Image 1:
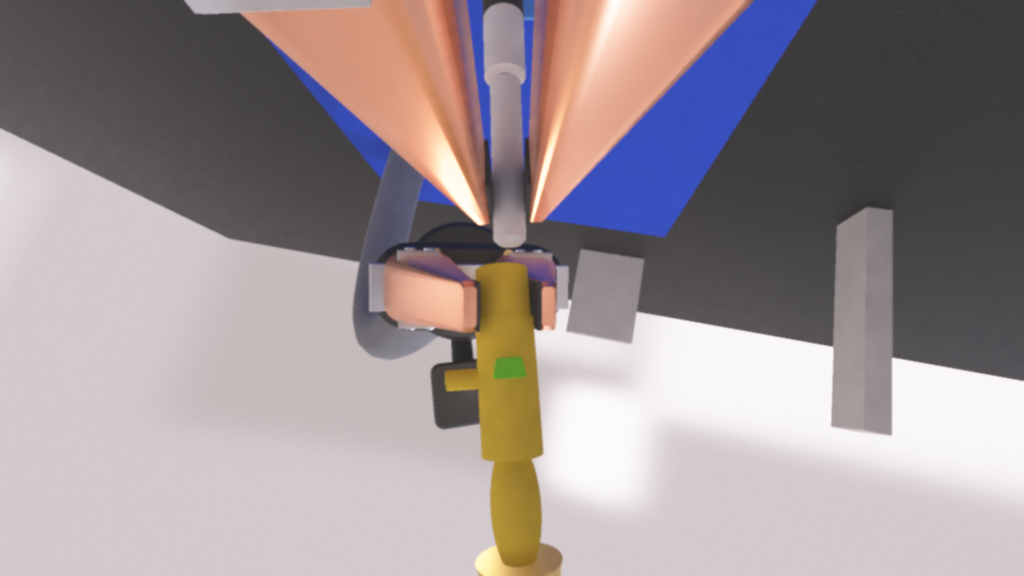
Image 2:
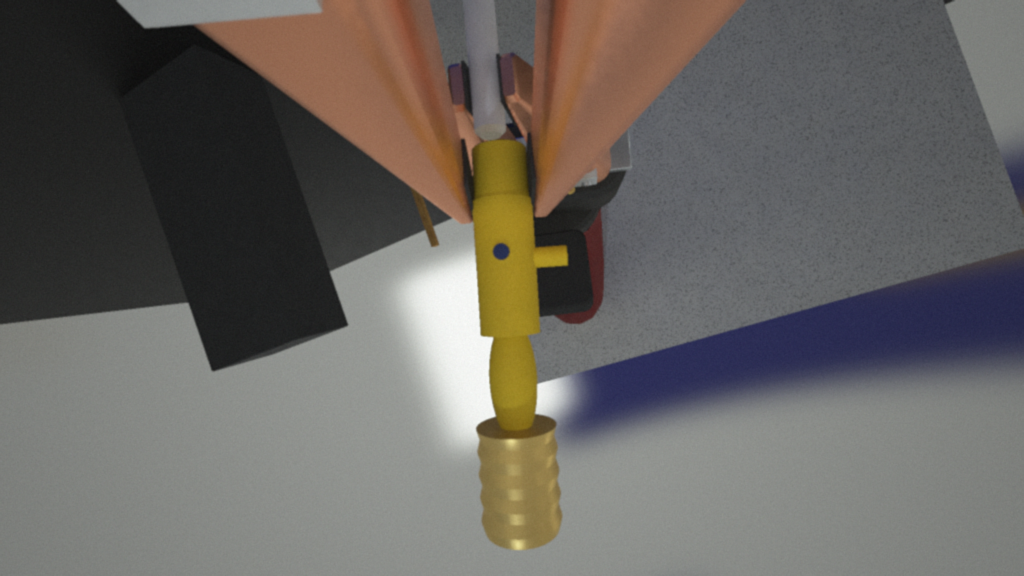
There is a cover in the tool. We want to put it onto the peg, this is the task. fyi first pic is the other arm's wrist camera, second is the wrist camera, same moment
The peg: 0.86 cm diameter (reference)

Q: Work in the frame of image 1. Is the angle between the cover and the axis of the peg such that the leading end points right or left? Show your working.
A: Leading end at (501, 268)
50 mm back along its center line: (513, 464)
If it were straight, that would be at (506, 463)
The difference has a component of 7.0 px right
At about 4.02 px/mm, that's 7.0 / 4.02 = 1.7 mm
Its tail end leans asin(1.7 / 50) = 2° that way, so its leading end points left
Final answer: left
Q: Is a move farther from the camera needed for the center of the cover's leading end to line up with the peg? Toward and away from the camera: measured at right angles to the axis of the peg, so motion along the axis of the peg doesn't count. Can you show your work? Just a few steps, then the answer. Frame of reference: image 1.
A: Image 1: leading end at (501, 268), peg at (510, 244)
Image 2: leading end at (498, 148), peg at (490, 135)
Let g be the gap along the axis, d the offset away from image 1's camera, and s the offset to the right in image 1
s ≈ -2.5 mm
In image 1 it looks 6.3 mm out along the axis: 0.96 g + 0.26 d = 6.3
In image 2 it looks 3.3 mm out along the axis: 0.92 g - 0.38 d + 0.07 s = 3.3
Solving: g = 5.5 mm, d = 4.1 mm
Final answer: no
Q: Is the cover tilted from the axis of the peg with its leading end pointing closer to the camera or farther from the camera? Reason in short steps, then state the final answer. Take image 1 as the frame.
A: If it were straight, the cover would be seen about 78° from end-on
It's seen about 76° from end-on
Its tail end leans 78 - 76 = 2° closer to the camera, so its leading end points farther from the camera
Final answer: farther
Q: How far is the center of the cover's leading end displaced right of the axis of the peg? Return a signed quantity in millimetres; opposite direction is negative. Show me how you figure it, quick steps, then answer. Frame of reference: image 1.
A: Leading end at (501, 268), peg at (510, 244)
Gap along the axis ≈ 5.4 mm
Pushed straight on, it lands at (500, 249)
Its miss has a component of 9.5 px left
Scale that way ≈ 3.74 px/mm
Offset = 9.5 / 3.74 = 2.5 mm
Final answer: -2.5
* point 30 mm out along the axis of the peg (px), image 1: (513, 360)
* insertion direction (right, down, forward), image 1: [-0.03, -0.99, 0.16]
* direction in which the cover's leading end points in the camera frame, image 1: [-0.06, -0.98, 0.19]
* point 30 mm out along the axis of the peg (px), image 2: (501, 246)
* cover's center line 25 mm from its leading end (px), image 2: (504, 245)
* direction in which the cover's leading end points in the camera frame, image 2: [-0.06, -1.00, 0.01]
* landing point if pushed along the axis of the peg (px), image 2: (496, 128)
